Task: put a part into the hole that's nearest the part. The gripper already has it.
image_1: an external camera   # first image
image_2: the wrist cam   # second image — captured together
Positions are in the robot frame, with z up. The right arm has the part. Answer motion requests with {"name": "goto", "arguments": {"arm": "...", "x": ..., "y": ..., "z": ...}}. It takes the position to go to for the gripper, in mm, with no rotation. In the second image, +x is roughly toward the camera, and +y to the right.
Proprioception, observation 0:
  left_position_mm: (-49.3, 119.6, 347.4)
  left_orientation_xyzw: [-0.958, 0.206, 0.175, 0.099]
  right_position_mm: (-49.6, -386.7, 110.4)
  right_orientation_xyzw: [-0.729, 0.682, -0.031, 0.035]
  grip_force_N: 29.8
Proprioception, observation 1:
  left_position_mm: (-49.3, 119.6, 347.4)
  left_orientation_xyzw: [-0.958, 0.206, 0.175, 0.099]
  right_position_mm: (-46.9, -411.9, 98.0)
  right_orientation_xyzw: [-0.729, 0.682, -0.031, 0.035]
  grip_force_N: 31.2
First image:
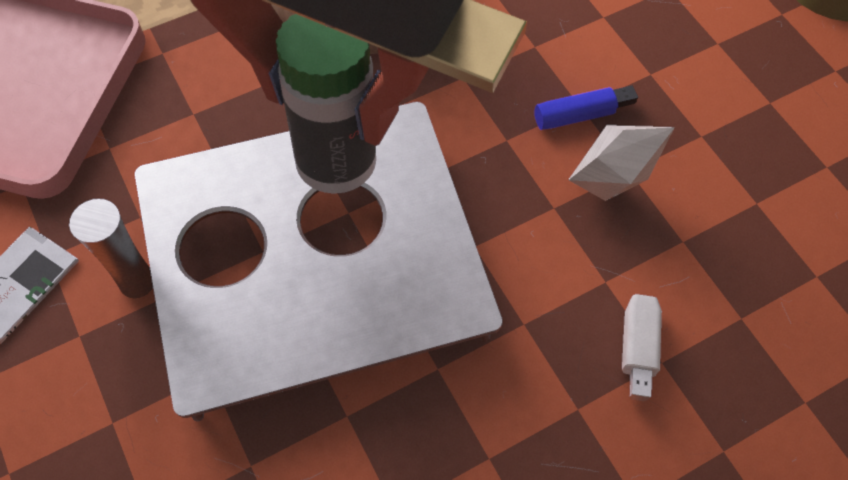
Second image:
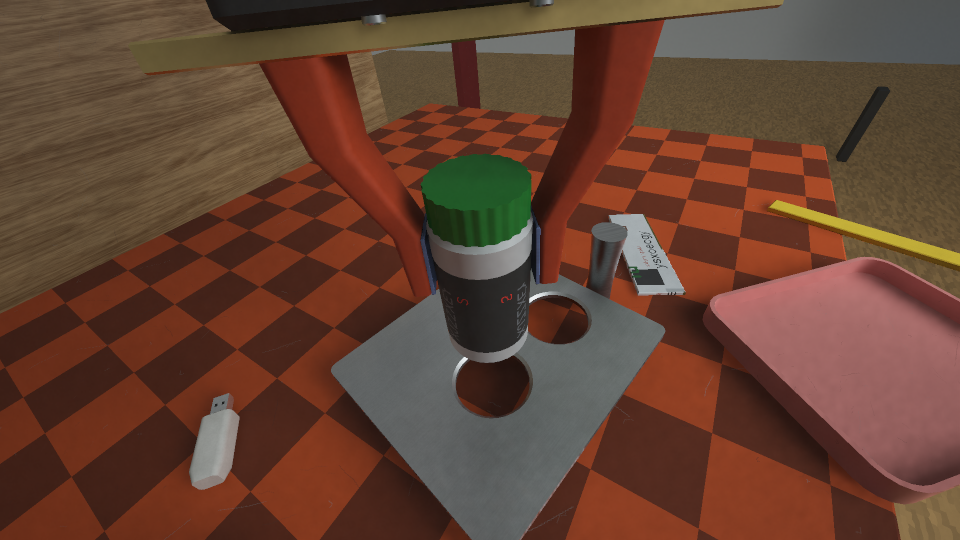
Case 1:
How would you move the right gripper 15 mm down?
{"name": "goto", "arguments": {"arm": "right", "x": -46.9, "y": -411.9, "z": 83.0}}
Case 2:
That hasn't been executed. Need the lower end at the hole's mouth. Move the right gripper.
{"name": "goto", "arguments": {"arm": "right", "x": -49.6, "y": -412.7, "z": 56.9}}
